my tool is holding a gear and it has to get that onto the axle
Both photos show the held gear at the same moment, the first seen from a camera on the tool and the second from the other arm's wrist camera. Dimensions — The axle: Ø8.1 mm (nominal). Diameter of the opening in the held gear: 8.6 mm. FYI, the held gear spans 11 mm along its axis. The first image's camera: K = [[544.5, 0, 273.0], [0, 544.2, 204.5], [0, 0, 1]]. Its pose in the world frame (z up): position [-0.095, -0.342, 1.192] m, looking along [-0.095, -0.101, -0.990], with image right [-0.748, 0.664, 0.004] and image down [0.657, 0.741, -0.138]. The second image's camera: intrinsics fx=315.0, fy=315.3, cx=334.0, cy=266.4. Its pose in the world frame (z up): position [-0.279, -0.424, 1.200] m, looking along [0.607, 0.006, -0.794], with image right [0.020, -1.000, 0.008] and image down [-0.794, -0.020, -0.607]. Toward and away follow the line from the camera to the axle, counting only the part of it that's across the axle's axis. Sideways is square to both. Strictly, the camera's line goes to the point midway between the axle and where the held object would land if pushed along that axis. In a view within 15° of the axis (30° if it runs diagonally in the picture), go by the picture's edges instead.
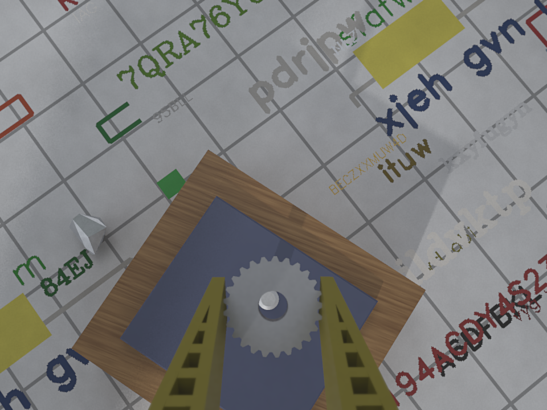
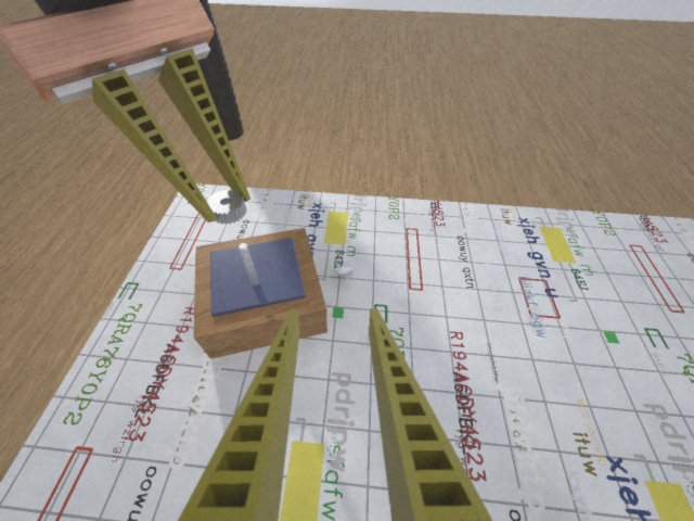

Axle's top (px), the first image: (268, 299)
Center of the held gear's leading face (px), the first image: (273, 304)
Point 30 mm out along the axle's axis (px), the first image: (267, 302)
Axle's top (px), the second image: (242, 245)
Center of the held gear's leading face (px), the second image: (229, 212)
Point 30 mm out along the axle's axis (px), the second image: (234, 222)
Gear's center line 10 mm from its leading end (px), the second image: (225, 202)
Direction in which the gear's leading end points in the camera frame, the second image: [-0.01, 0.61, 0.79]
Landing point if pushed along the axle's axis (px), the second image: (240, 246)
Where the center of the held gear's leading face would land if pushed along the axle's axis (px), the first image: (272, 299)

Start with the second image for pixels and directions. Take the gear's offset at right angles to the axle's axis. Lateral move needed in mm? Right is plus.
2 mm

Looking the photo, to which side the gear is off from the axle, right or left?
Left
